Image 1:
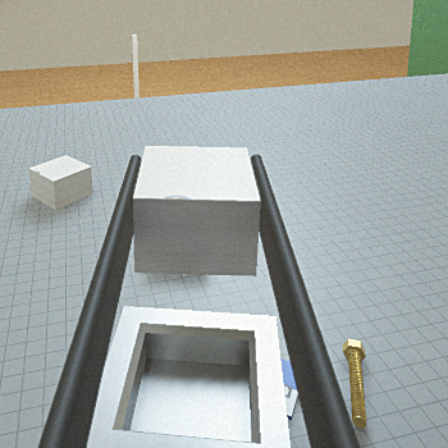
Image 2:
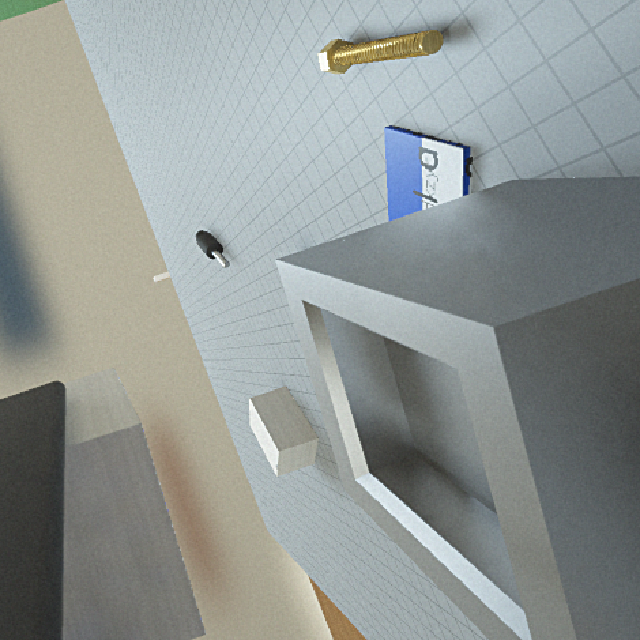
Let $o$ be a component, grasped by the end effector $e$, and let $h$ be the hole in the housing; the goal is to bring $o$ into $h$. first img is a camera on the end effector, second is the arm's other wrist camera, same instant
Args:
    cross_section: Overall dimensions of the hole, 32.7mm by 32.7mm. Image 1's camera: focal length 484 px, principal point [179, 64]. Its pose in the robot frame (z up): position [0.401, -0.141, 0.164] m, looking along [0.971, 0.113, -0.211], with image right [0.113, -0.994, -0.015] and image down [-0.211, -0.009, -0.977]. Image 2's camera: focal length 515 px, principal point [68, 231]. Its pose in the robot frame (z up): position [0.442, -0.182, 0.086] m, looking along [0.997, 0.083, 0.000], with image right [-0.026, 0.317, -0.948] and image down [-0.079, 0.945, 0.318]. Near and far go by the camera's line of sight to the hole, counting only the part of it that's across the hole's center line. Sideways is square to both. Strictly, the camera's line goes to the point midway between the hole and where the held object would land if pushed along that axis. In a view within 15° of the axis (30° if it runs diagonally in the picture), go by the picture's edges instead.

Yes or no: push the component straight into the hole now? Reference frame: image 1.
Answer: No. Tilt the component's back end 2° further from the camera, pivoting on its leading end. Twist it 5° clockwise, as seen from its back end. Move the component 1.3 mm to the left and 9.5 mm nearer to the camera. Then guide it straight in.
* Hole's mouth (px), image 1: [191, 374]
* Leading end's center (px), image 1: [195, 238]
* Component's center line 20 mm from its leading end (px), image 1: [196, 174]
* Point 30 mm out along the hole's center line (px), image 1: [190, 280]
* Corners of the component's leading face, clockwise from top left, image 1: [145, 208], [244, 210], [256, 276], [134, 273]
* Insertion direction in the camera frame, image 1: [0.02, 0.98, 0.21]
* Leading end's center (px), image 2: [152, 477]
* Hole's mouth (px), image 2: [393, 437]
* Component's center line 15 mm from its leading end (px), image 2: [67, 504]
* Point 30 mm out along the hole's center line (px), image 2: [205, 500]
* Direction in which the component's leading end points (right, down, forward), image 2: [0.96, -0.29, 0.04]
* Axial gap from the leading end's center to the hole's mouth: 36.6 mm
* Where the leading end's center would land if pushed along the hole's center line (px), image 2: [355, 408]
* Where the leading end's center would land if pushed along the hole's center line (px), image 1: [196, 348]

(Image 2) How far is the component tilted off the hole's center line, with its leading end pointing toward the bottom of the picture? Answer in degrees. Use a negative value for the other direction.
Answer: 0

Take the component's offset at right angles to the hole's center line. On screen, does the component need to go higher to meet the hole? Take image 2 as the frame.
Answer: No
